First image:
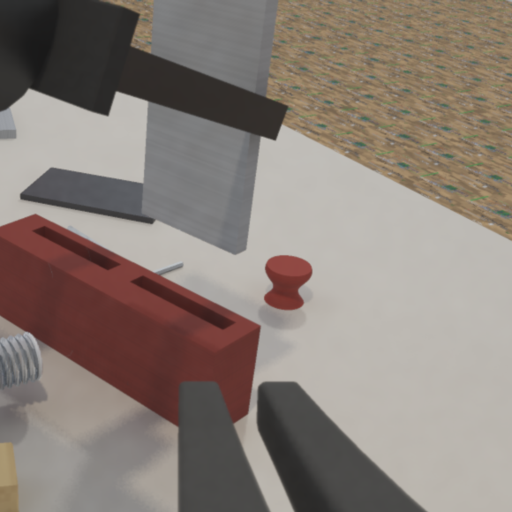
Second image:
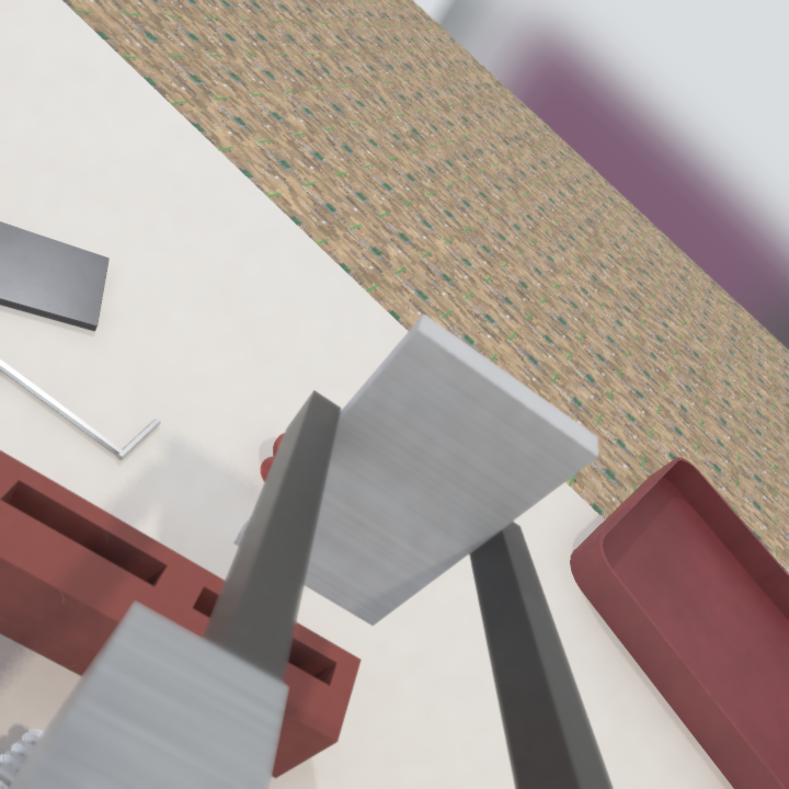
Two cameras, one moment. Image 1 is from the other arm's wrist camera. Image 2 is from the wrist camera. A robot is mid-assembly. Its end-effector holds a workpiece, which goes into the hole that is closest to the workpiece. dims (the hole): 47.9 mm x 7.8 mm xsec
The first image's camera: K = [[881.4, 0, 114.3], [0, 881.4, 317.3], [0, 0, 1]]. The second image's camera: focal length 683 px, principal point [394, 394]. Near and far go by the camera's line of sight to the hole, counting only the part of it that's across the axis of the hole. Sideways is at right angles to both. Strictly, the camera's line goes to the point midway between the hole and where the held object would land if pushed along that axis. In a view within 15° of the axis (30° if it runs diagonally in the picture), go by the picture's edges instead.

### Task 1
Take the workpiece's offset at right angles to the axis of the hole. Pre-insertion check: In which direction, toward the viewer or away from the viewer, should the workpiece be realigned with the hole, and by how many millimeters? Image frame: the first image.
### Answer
Toward the viewer, 6.4 mm
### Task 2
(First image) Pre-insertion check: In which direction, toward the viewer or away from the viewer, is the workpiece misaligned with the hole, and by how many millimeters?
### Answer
Away from the viewer, 6.4 mm
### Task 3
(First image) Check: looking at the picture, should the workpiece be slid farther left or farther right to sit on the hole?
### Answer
Farther left
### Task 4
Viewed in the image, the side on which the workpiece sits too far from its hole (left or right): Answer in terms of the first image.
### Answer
Right
